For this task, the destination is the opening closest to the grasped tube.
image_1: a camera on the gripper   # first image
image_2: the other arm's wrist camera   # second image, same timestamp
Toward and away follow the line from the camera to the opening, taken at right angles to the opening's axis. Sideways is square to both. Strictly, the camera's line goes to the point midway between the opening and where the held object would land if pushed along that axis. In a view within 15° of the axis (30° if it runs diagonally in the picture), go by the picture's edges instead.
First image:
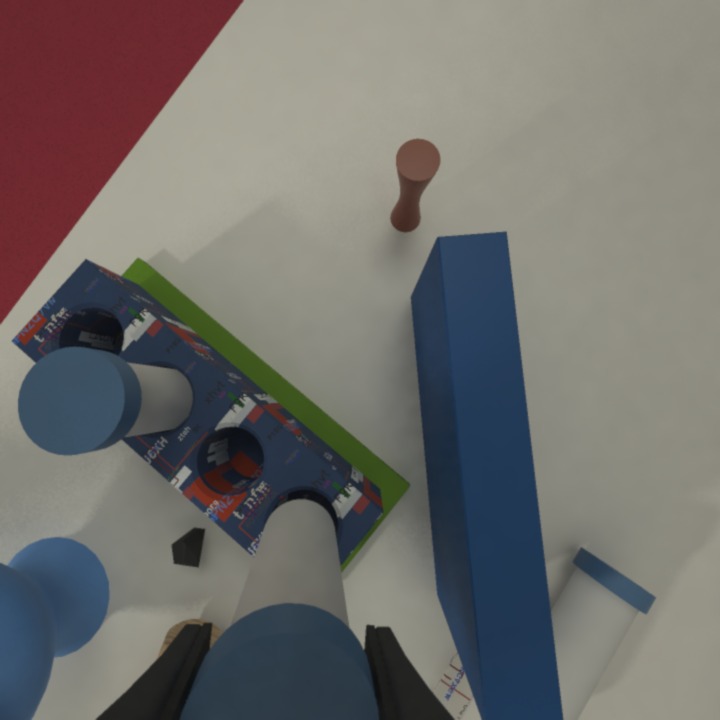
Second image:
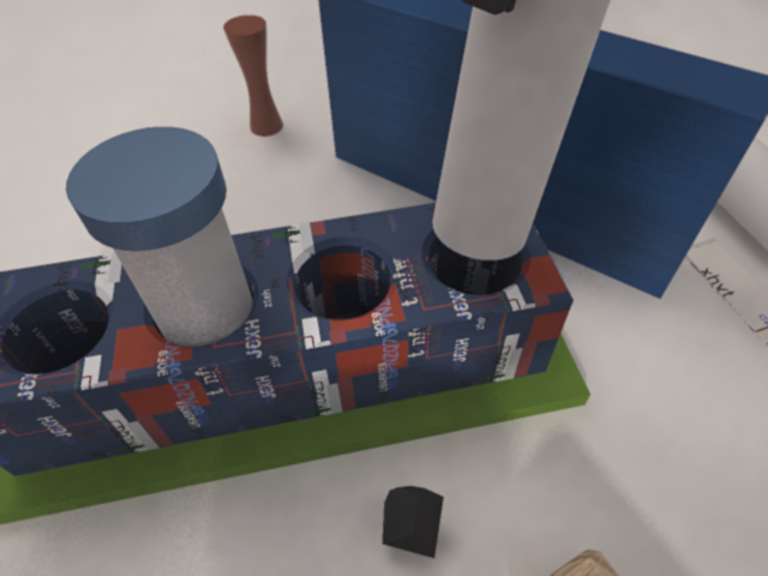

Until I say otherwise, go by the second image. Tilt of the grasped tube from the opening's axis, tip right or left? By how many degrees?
Left, 5 degrees
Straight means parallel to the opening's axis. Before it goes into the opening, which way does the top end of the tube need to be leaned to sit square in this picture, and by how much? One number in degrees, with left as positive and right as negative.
5°
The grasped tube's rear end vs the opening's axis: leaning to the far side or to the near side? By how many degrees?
Far side, 6 degrees
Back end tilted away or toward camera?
away
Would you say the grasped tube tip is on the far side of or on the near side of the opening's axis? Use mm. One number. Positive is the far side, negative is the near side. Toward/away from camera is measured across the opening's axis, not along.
0
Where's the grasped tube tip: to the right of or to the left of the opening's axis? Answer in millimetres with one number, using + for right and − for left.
0
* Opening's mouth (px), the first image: x=303, y=526
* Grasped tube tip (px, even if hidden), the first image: x=299, y=534
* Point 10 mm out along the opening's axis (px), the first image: x=298, y=535
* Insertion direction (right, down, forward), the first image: [0.02, 0.10, 1.00]
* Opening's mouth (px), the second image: x=475, y=253
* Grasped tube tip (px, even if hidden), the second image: x=478, y=230
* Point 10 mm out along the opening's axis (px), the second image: x=479, y=231
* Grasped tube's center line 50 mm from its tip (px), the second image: x=522, y=67
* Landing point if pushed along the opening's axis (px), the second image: x=475, y=253
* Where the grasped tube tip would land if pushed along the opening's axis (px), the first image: x=303, y=526
